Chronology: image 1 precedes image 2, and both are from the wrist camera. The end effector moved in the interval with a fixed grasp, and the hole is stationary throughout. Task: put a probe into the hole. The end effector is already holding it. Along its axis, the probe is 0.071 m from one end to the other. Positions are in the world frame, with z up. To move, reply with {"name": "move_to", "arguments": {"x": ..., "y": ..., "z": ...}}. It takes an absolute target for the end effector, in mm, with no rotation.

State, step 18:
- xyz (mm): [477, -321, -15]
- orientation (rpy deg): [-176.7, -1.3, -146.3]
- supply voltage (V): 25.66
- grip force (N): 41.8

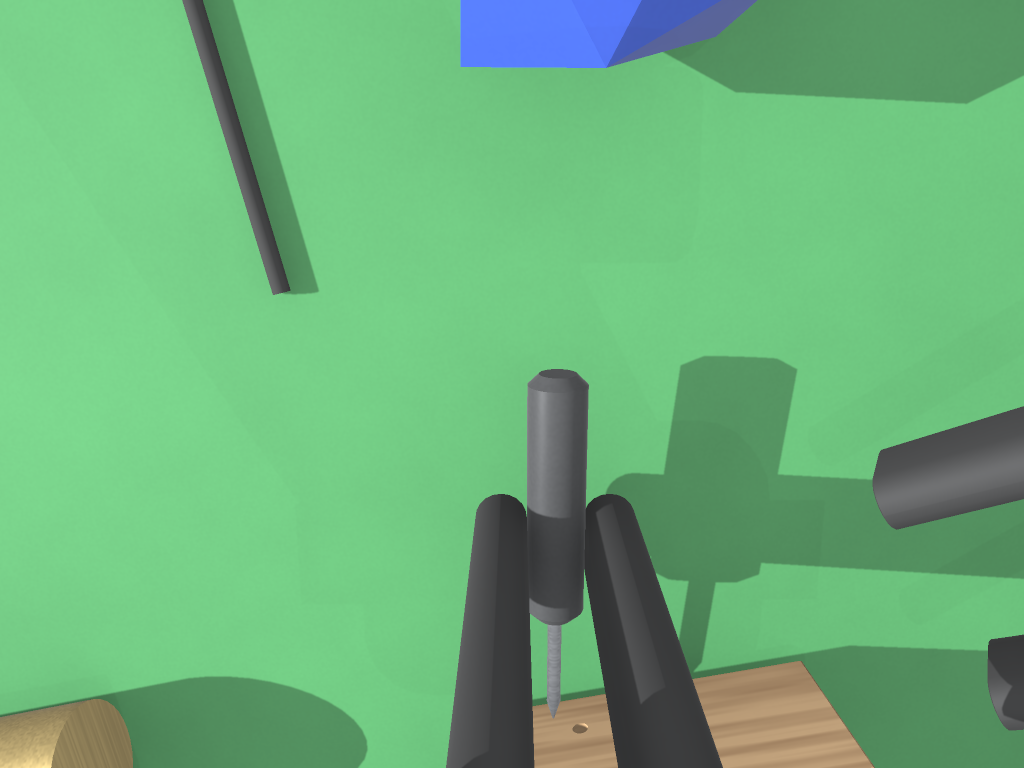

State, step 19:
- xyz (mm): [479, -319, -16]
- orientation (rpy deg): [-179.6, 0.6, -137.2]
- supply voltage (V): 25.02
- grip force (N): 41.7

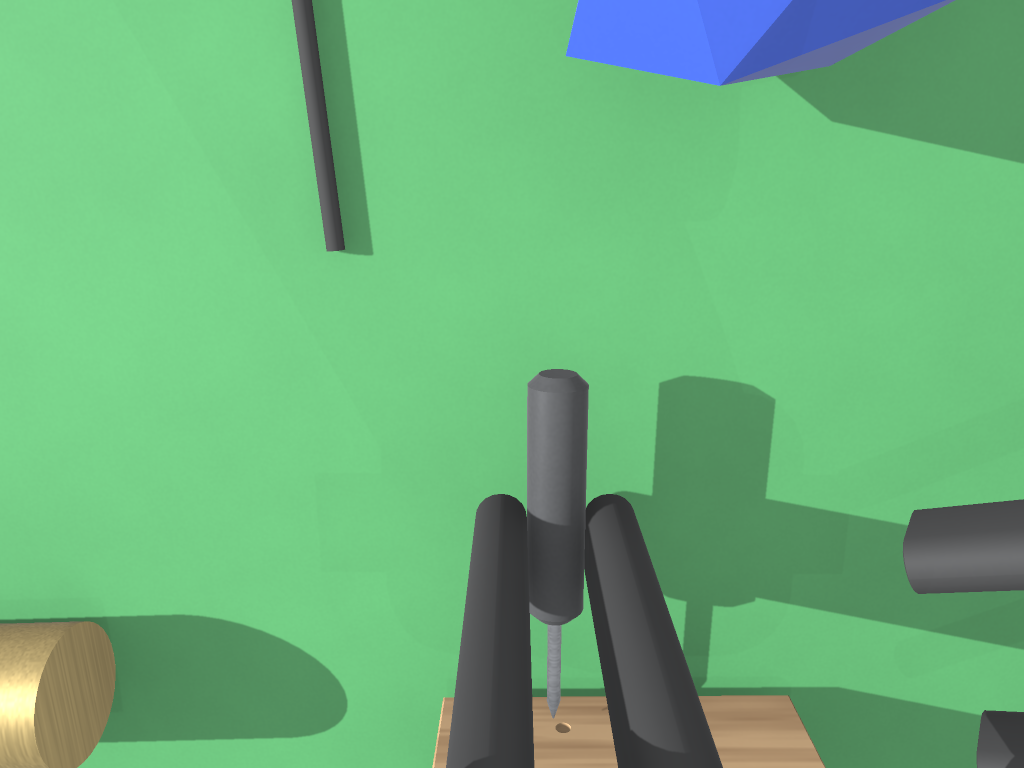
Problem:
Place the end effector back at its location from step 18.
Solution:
{"name": "move_to", "arguments": {"x": 477, "y": -321, "z": -15}}
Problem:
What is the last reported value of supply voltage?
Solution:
25.02 V
